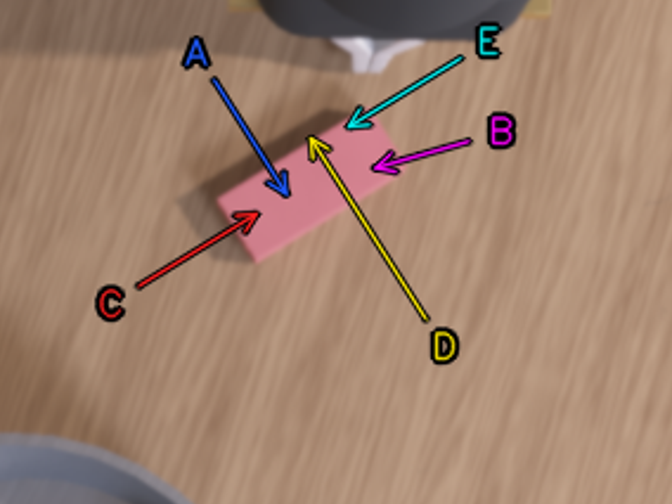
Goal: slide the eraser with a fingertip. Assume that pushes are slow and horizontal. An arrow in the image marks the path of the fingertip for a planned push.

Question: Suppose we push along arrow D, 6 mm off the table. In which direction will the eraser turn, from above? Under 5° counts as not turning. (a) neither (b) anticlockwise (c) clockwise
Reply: b

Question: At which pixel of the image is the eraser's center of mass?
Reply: (311, 185)

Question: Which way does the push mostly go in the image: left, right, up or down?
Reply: up

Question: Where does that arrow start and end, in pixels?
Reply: From (426, 319) to (310, 138)
